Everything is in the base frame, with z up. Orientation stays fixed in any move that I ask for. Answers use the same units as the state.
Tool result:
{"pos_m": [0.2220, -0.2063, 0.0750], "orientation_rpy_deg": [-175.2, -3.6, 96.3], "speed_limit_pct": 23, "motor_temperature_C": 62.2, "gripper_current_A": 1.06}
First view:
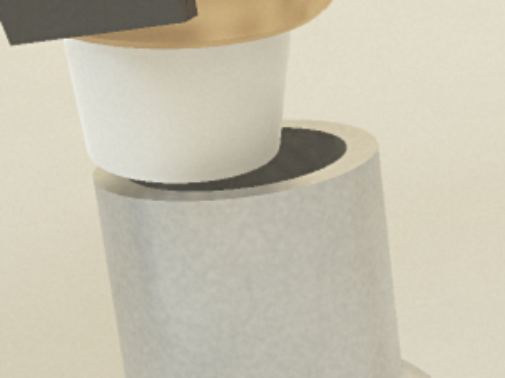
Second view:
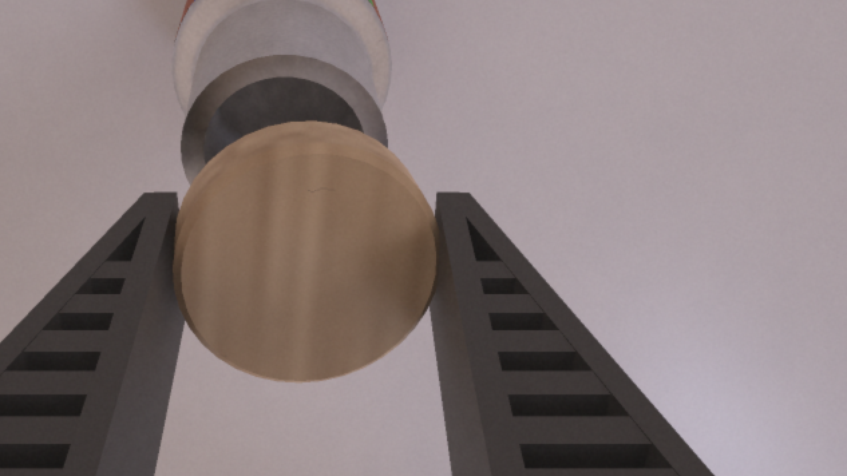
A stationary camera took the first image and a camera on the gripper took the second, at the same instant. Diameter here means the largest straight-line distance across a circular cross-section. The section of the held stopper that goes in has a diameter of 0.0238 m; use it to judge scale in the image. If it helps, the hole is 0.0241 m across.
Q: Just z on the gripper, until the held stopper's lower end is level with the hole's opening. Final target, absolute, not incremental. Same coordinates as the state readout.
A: [0.2220, -0.2063, 0.0734]
